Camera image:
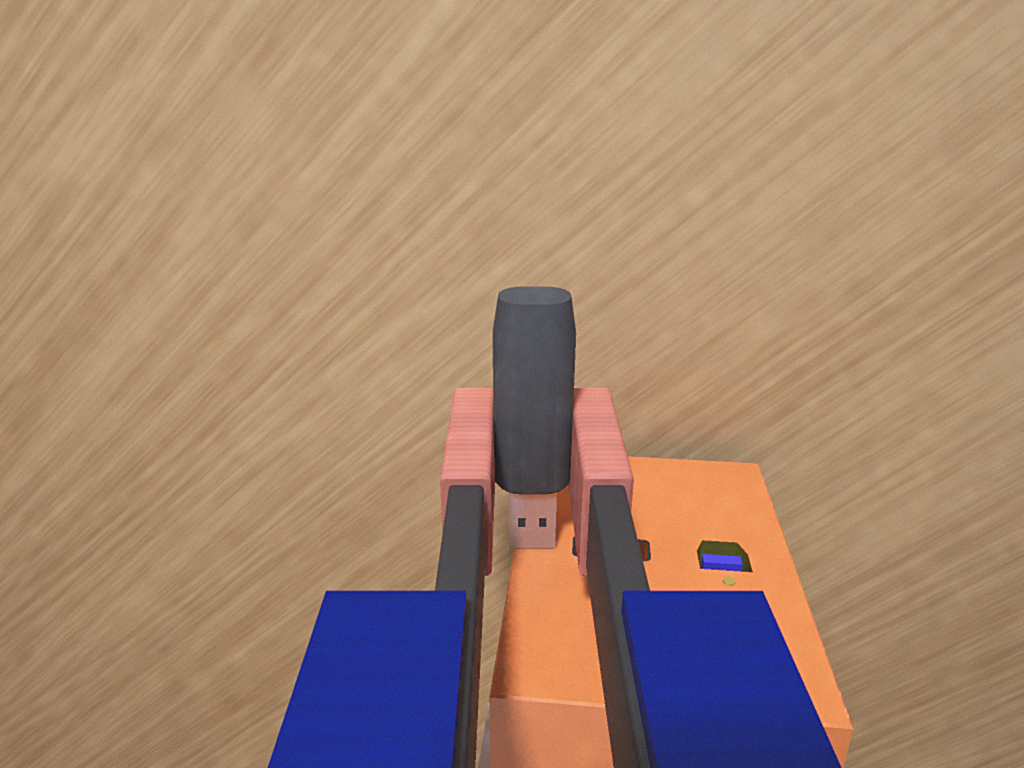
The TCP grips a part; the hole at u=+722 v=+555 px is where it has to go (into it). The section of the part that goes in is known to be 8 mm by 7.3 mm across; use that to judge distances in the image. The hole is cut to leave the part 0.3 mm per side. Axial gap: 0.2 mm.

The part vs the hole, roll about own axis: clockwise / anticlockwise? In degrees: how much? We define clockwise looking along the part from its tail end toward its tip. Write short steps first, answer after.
Across its tip, its midline runs from [508, 536] to [554, 536]
Matched to the hole, that would run from [509, 535] to [554, 538]
So it's rolled about 6° anticlockwise
=> 6° anticlockwise
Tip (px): [531, 536]
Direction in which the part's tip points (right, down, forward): [0.00, 0.90, 0.43]
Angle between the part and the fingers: 90°
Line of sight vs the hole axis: 53°
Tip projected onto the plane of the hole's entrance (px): [531, 537]
